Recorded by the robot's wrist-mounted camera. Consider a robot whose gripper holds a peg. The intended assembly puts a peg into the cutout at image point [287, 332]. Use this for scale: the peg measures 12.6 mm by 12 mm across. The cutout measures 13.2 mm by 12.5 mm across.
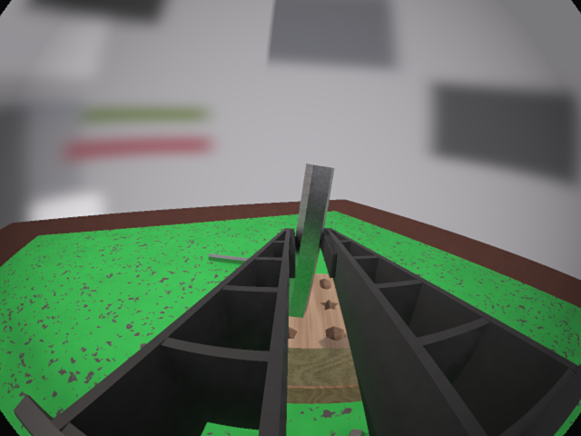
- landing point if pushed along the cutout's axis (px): [291, 348]
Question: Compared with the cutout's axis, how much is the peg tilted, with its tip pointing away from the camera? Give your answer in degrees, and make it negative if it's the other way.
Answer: 0
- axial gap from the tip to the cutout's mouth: 3.21 cm
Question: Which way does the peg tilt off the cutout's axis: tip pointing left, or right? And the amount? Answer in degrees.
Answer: left, 4°
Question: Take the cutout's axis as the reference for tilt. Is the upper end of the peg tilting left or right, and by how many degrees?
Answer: Right, 4 degrees
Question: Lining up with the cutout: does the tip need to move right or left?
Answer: left
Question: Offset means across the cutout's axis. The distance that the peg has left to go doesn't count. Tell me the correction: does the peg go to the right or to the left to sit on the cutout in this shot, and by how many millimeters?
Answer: To the left, 3.5 millimeters
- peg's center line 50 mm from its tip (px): [311, 222]
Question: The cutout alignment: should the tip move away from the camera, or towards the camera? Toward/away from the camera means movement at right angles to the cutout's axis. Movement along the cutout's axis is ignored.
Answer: away
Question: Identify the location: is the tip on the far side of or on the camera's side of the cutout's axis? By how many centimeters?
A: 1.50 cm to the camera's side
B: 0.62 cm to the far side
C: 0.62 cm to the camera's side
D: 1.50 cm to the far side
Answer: A
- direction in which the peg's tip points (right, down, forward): [-0.14, 0.96, 0.25]
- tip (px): [295, 310]
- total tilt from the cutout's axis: 4°
